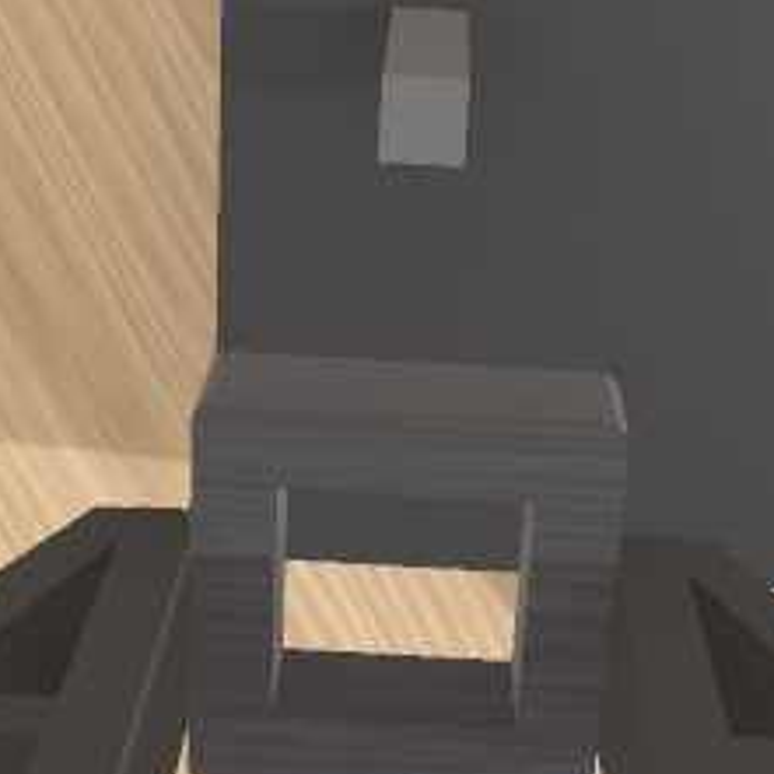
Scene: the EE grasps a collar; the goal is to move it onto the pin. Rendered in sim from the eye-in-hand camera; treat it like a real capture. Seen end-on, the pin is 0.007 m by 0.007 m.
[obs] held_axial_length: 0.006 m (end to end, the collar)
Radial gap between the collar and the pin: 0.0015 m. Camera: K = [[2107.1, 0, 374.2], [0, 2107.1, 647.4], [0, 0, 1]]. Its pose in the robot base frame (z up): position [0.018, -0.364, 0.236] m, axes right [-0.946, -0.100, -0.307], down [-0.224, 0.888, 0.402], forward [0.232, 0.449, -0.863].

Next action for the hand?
It's lined up and straight, so guide it straight on.
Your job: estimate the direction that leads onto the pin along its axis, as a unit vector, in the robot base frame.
[0.27, 0.02, -0.96]
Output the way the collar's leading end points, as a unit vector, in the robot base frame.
[0.27, 0.02, -0.96]
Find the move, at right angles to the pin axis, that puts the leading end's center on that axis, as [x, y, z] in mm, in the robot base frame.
[0.2, 0.8, 0.1]
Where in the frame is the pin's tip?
(423, 121)
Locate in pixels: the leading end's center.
(403, 548)
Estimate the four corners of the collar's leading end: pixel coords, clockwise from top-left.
(209, 348), (619, 371), (582, 734), (204, 712)
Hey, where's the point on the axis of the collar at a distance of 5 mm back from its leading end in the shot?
(400, 597)
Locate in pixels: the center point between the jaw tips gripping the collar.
(399, 613)
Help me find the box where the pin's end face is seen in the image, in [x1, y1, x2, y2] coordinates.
[378, 74, 469, 166]
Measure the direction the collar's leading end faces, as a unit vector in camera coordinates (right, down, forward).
[0.03, -0.43, 0.90]
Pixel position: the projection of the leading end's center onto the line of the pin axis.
(396, 564)
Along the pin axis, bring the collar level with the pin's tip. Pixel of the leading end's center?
(427, 111)
